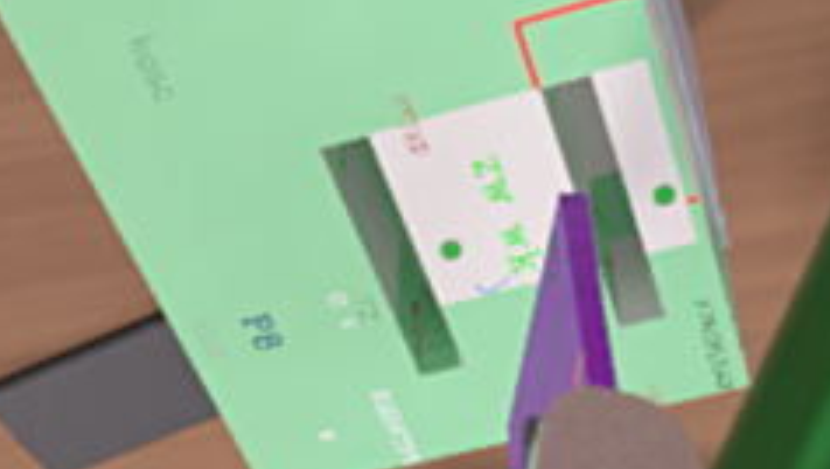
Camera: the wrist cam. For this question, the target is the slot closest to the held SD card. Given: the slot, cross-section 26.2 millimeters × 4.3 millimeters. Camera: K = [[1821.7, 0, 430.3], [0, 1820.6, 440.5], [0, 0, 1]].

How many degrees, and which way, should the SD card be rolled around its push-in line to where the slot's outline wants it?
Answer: 26° counterclockwise.
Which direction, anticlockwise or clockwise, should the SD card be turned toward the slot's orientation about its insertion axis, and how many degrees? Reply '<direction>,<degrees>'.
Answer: anticlockwise,26
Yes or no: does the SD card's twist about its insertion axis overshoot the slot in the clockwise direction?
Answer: Yes
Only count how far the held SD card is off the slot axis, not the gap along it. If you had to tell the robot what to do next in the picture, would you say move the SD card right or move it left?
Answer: I'd say move it right.
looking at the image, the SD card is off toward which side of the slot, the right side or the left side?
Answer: the left side
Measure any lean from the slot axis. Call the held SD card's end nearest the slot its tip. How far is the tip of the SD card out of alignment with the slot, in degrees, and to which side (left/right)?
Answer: 2 degrees, left
